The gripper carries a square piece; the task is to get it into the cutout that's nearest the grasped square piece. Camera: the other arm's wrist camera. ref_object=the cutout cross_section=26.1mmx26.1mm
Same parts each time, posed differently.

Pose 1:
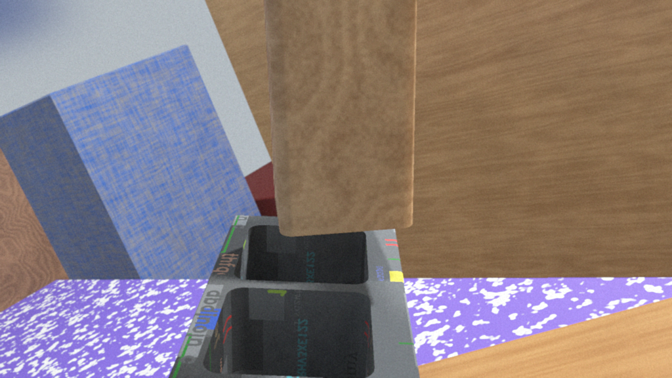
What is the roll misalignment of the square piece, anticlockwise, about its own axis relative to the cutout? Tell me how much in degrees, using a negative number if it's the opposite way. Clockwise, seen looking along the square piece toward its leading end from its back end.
8.6
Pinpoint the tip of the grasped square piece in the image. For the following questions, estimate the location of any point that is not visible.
(339, 207)

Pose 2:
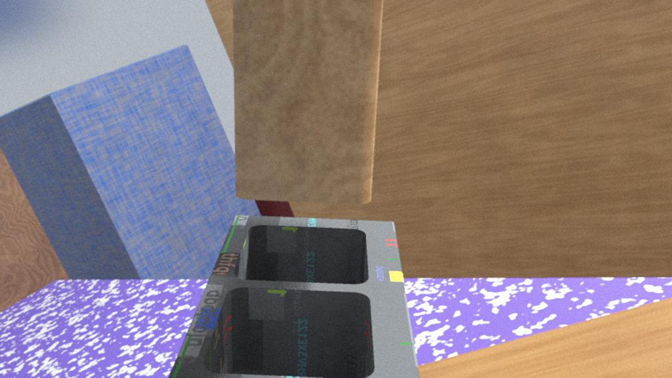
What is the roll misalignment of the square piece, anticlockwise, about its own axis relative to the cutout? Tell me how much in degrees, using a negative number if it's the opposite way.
0.0
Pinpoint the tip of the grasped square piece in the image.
(306, 178)

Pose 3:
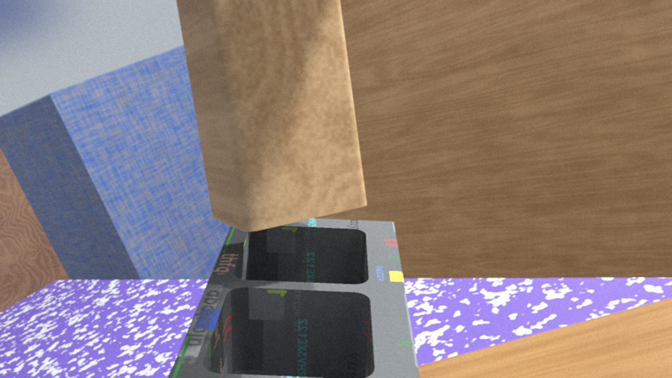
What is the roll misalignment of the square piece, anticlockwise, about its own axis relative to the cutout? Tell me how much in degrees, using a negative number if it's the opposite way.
27.4
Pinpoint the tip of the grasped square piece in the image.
(287, 210)

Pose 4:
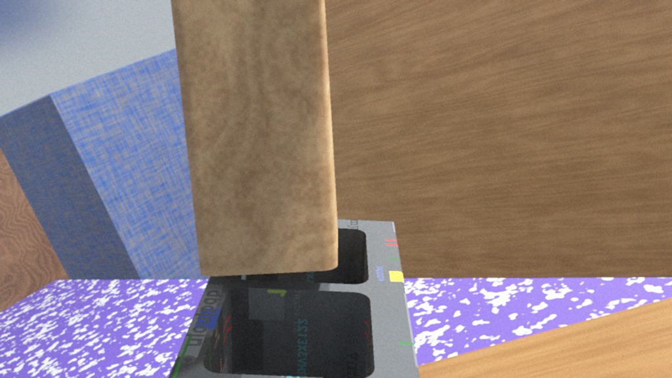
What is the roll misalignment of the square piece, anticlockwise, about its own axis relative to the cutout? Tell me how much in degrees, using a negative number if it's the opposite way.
0.5
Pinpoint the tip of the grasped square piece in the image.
(274, 251)

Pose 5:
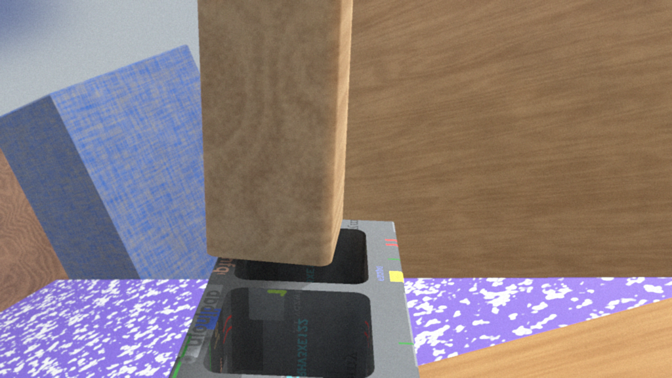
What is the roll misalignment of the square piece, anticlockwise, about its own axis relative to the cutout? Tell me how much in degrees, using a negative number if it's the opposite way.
-5.5
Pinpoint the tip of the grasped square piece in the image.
(278, 233)

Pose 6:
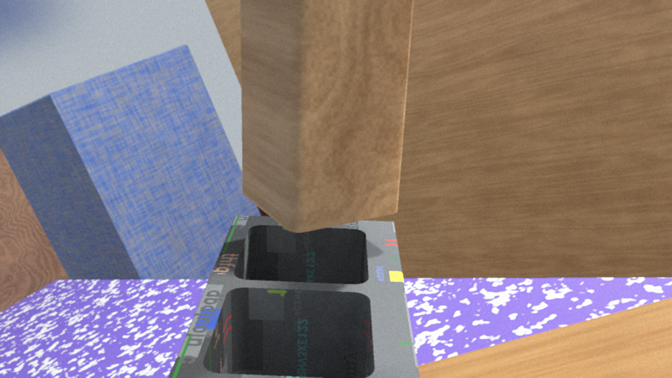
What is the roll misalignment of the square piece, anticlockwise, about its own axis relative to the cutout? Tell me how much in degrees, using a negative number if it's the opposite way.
31.9
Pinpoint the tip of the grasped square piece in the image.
(318, 201)

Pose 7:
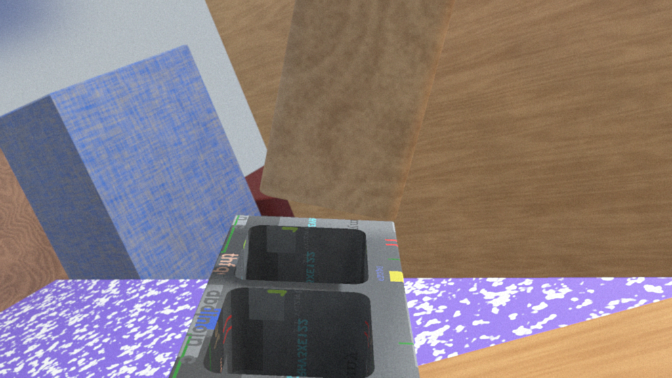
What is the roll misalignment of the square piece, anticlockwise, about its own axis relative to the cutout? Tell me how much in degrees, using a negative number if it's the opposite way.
0.3
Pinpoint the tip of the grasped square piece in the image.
(329, 183)

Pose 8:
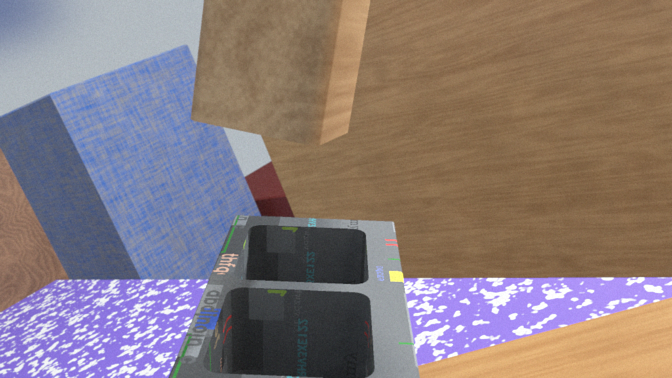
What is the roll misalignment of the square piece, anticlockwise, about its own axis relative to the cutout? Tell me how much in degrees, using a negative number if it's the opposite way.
-14.6
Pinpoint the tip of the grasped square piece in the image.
(273, 125)
